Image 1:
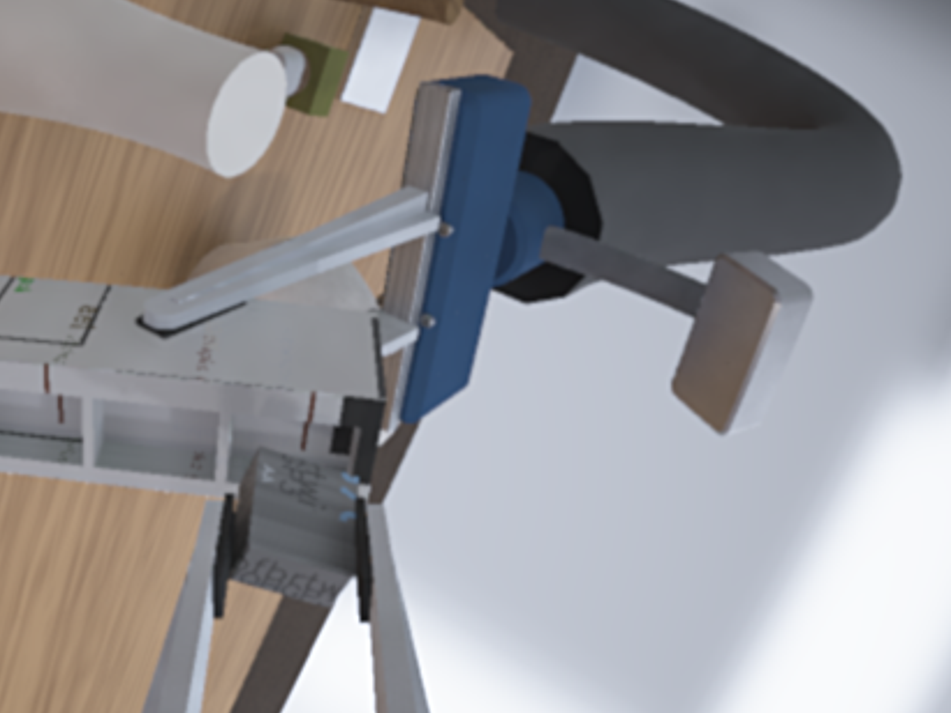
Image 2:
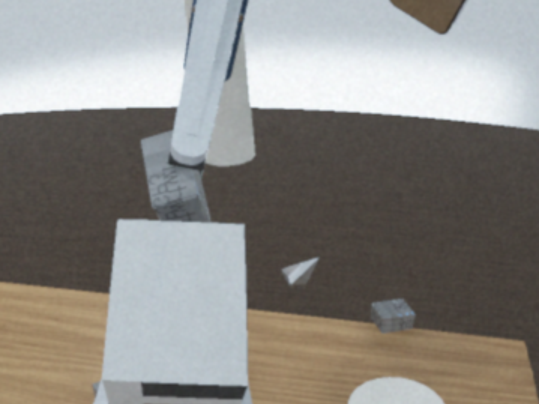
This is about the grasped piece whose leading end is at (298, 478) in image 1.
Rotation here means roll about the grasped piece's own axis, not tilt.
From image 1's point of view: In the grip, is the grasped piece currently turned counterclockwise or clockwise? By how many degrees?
Clockwise, 21°

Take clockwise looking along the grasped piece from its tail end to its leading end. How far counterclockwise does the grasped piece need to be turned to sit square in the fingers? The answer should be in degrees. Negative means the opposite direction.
21

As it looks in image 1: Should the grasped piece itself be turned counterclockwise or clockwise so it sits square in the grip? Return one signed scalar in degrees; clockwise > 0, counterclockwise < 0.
-21
